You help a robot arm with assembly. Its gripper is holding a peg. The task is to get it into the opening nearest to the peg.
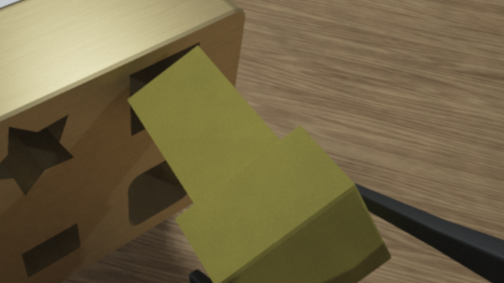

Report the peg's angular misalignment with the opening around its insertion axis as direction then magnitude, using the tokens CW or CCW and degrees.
CCW 27
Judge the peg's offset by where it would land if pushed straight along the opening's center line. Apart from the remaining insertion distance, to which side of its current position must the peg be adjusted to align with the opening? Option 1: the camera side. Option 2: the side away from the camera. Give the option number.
2
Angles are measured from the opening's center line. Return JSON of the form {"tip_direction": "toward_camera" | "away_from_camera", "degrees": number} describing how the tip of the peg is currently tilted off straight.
{"tip_direction": "away_from_camera", "degrees": 15}
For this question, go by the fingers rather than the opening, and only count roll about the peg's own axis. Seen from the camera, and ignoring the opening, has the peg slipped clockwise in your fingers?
No
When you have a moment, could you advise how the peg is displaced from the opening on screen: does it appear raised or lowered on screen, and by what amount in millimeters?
Raised, 2.9 mm
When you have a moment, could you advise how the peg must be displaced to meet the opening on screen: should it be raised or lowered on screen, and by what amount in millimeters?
Lowered, 2.9 mm
